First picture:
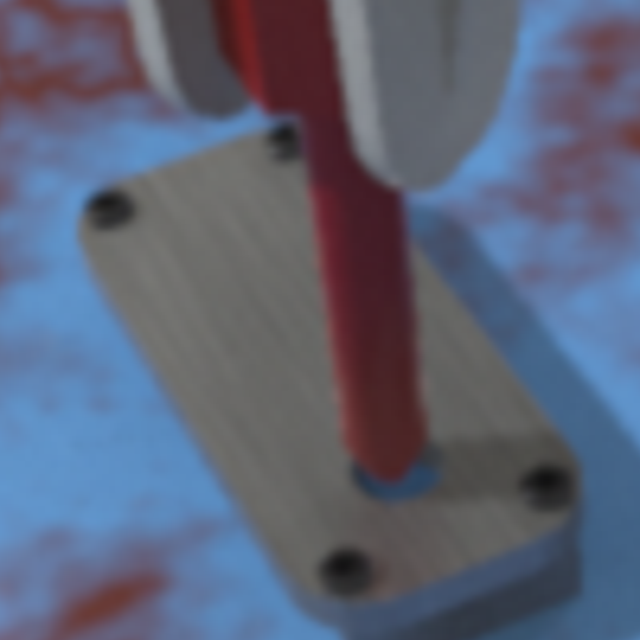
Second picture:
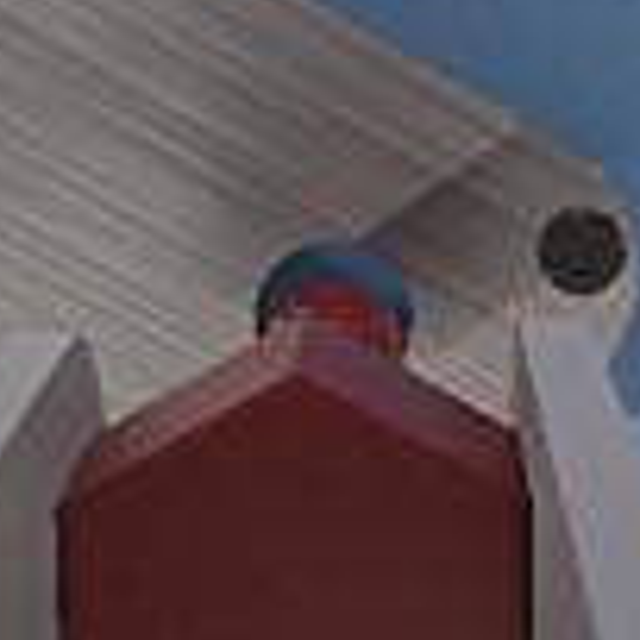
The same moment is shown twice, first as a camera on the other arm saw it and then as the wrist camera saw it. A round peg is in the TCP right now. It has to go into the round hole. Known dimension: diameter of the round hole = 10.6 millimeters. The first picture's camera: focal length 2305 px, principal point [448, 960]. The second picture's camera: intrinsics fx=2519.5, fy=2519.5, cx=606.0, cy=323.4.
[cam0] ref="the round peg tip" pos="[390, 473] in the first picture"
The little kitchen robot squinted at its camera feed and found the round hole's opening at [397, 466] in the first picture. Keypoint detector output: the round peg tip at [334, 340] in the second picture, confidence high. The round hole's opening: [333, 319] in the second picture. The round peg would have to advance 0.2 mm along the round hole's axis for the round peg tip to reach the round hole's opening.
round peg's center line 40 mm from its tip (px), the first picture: [353, 163]
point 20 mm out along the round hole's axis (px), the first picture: [378, 324]
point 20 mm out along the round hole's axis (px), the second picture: [325, 386]
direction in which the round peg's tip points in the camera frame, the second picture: [-0.08, -0.18, 0.98]
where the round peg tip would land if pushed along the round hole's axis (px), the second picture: [334, 339]
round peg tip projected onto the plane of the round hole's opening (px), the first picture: [390, 474]
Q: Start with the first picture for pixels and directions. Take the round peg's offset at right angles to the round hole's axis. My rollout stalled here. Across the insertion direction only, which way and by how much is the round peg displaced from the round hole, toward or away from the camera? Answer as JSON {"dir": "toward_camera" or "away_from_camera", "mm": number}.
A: {"dir": "toward_camera", "mm": 1.1}
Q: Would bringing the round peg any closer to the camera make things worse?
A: Yes
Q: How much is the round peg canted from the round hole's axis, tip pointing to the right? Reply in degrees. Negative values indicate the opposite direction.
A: -0.7
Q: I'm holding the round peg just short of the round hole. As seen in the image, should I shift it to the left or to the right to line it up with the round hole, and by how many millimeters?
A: To the right, 0.8 mm
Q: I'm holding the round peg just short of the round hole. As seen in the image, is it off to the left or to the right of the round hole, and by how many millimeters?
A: To the left, 0.8 mm
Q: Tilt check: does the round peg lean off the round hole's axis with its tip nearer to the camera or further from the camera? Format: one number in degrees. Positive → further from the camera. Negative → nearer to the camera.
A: -0.8
